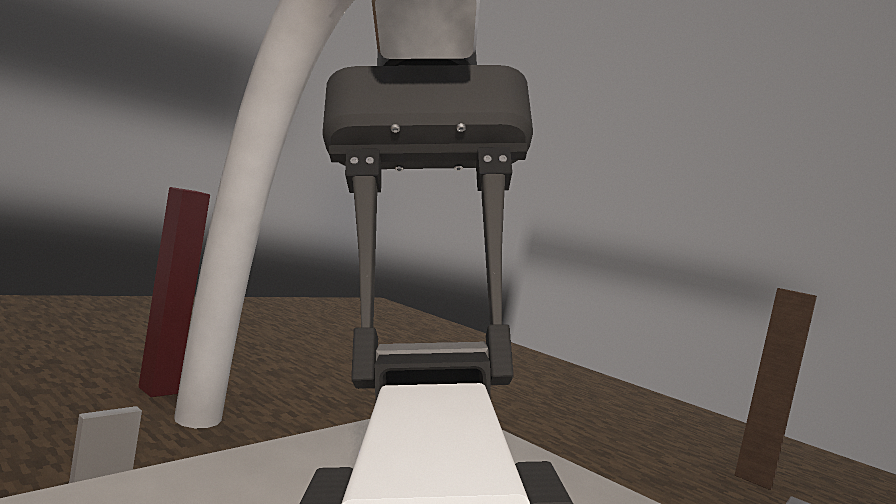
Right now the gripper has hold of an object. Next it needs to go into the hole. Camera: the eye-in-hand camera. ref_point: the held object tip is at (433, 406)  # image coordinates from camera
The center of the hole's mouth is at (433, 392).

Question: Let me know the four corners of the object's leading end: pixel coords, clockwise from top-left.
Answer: (379, 385), (485, 382), (486, 426), (380, 429)
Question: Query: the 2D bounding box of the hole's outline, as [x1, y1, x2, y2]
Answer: [382, 368, 483, 415]
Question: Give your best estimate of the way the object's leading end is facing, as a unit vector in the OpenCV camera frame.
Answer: [-0.03, -0.02, 1.00]
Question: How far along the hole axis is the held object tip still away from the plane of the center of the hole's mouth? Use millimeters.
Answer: Unclear when looking along the axis: roughly 3 to 28 mm. A look from the side would settle it.
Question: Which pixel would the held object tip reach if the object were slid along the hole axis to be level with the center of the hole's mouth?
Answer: (433, 392)
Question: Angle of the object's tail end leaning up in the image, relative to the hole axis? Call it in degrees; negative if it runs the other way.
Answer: 0
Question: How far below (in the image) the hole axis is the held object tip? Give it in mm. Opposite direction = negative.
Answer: 0.0
